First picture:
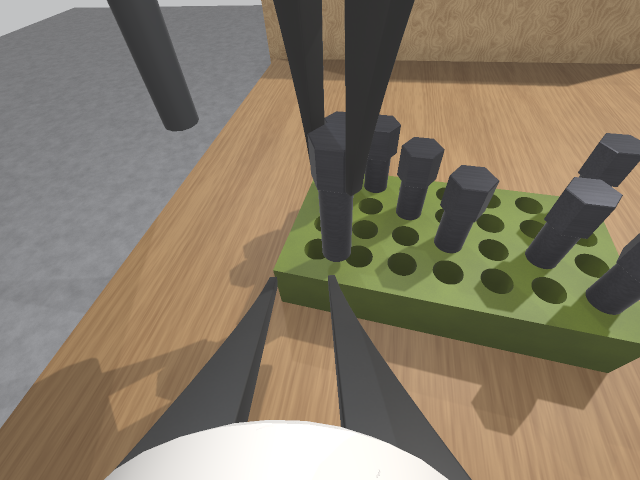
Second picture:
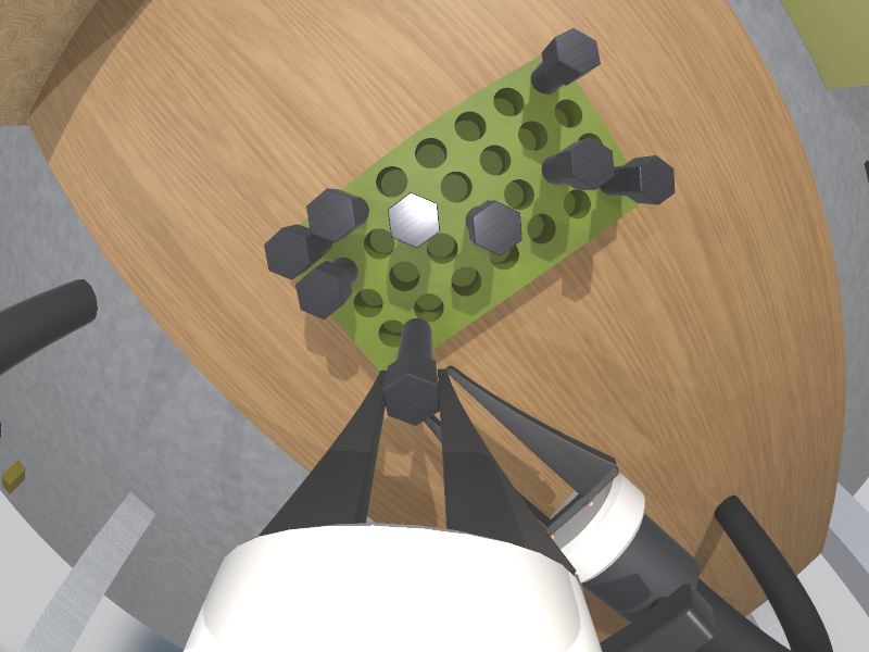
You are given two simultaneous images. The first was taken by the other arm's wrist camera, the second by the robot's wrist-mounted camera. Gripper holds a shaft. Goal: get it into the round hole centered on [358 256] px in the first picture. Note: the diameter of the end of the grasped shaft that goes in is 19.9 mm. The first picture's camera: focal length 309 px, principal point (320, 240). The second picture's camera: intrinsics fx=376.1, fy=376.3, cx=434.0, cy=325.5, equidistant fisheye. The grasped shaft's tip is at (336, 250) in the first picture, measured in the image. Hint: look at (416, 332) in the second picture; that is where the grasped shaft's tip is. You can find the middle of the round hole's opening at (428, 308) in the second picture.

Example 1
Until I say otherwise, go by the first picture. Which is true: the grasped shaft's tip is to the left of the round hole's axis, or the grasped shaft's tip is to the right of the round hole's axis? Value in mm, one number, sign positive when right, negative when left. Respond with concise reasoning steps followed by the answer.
Tip at (336, 250), round hole at (358, 256)
Gap along the axis ≈ 10.0 mm
Pushed straight in, it lands at (336, 259)
Its miss has a component of 21.7 px left
Scale that way ≈ 1.39 px/mm
Offset = 21.7 / 1.39 = 15.6 mm
So: -15.6
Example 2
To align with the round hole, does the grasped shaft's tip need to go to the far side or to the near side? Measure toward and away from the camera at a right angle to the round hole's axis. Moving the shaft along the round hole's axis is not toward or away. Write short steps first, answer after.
The first picture: tip at (336, 250), round hole at (358, 256)
The second picture: tip at (416, 332), round hole at (428, 308)
Let g be the gap along the axis, d the offset away from the first picture's camera, and s the offset to the right in the first picture
s ≈ -15.7 mm
In the first picture it looks 2.7 mm out along the axis: 0.62 g + 0.79 d + 0.04 s = 2.7
In the second picture it looks 16.0 mm out along the axis: 0.29 g - 0.66 d - 0.69 s = 16.0
Solving: g = 9.8 mm, d = -3.5 mm
So: Far side
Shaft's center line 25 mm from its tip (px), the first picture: (336, 225)
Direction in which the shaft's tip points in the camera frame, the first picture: [0.05, 0.65, 0.75]
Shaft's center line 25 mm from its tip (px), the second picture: (415, 347)
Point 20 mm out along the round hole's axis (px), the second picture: (429, 317)
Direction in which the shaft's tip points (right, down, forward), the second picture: [-0.02, -0.33, 0.94]
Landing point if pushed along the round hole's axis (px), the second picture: (417, 327)
